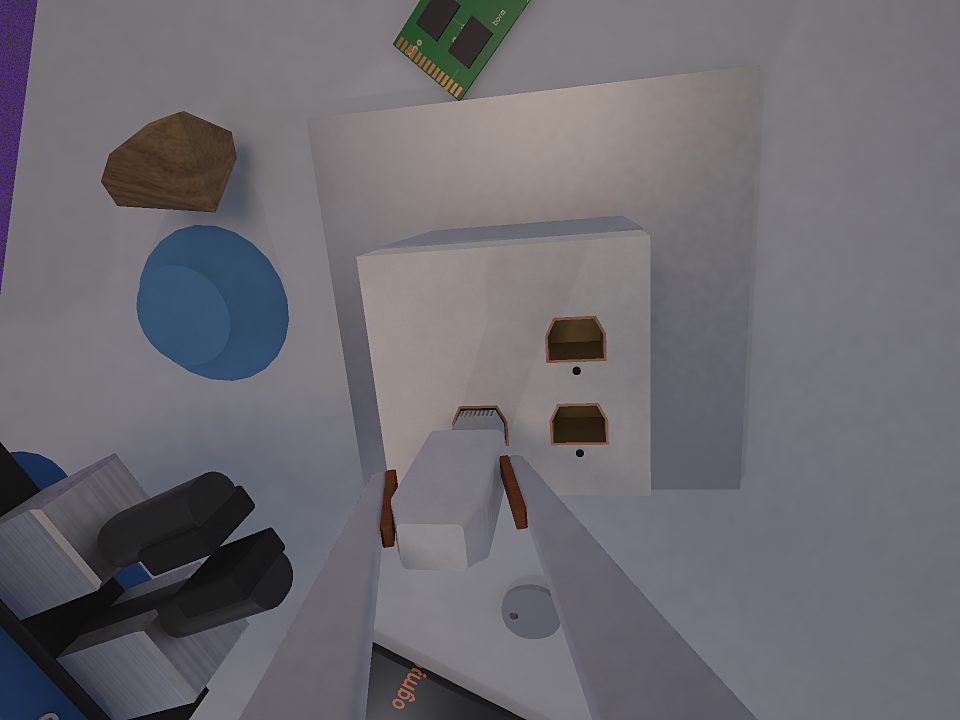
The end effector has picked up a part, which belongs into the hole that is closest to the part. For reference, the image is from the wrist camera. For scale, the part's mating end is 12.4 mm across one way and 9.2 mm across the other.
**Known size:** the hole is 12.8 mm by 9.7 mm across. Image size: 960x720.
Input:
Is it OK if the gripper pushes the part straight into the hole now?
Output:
Yes. It's lined up and straight, so slide it straight in.
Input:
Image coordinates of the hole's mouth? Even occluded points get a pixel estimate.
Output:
[479, 426]
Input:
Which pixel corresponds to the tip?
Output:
[480, 427]
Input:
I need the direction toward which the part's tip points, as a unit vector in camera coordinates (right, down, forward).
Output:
[0.16, -0.29, 0.94]
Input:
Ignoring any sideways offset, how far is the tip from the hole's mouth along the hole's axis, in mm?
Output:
0 mm
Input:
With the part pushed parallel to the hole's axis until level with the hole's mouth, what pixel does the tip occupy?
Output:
[480, 426]
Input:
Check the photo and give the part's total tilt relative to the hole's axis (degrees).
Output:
0°
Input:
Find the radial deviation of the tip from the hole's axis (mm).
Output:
0 mm
